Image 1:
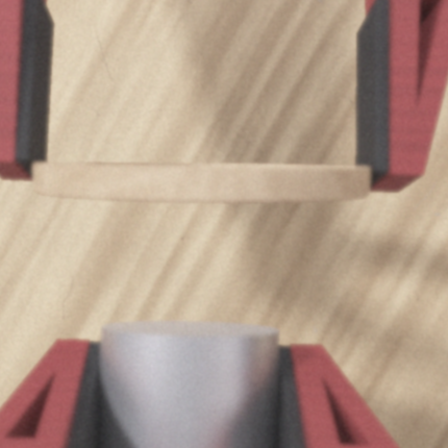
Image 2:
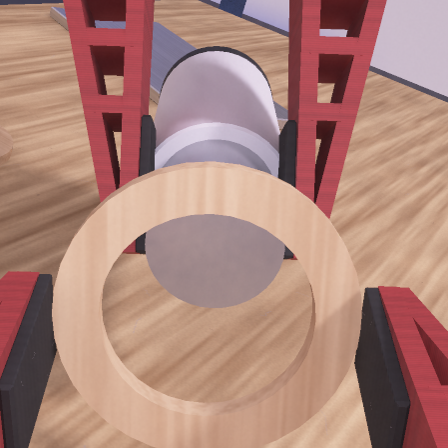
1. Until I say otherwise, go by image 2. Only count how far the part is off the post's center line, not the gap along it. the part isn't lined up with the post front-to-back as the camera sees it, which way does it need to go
forward, toward the camera
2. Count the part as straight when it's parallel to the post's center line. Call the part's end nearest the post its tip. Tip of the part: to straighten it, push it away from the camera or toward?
Toward
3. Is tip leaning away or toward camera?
away
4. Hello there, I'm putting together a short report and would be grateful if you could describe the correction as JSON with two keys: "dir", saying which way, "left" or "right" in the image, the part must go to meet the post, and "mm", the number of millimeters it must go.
{"dir": "right", "mm": 1}
